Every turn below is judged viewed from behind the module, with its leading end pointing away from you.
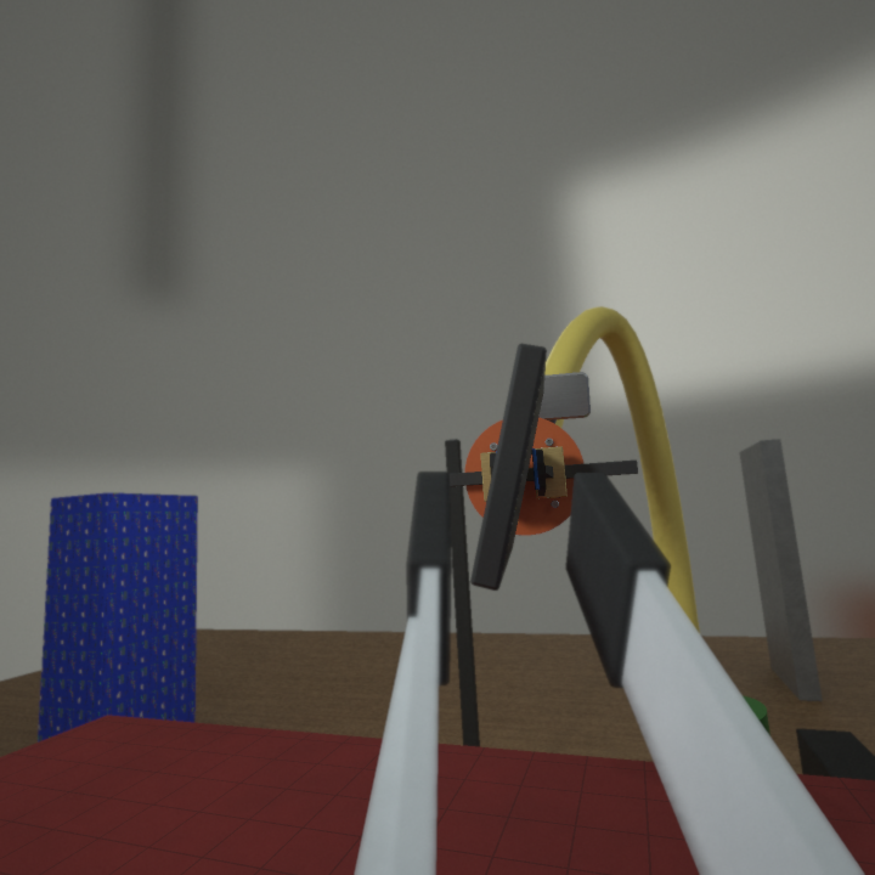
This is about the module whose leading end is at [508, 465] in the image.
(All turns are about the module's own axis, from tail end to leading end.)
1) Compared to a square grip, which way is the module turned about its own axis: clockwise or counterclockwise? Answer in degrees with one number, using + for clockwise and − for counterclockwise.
-16
